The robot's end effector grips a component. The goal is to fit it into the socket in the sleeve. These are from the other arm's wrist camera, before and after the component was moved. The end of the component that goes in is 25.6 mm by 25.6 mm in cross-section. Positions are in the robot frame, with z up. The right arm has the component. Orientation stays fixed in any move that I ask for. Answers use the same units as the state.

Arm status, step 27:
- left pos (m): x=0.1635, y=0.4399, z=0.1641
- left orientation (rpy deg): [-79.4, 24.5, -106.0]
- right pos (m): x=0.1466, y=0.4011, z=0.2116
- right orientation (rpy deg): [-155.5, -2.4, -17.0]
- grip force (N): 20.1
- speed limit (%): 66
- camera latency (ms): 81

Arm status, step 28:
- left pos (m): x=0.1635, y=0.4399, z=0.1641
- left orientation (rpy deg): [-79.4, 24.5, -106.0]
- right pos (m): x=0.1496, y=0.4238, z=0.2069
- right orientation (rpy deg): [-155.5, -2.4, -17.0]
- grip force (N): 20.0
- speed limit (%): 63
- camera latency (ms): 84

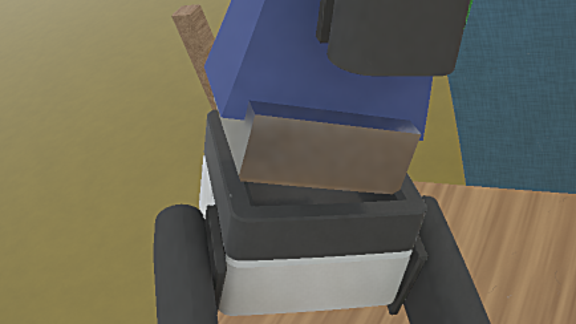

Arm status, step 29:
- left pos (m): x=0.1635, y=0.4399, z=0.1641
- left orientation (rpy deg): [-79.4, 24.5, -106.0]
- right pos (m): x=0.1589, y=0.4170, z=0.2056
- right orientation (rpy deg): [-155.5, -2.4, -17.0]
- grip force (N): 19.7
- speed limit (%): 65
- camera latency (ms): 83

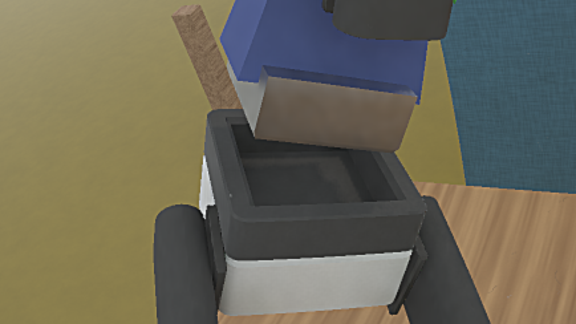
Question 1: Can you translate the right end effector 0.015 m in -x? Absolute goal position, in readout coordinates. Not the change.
x=0.1439, y=0.4170, z=0.2056
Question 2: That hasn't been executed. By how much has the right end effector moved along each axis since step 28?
x=0.0093, y=-0.0068, z=-0.0013
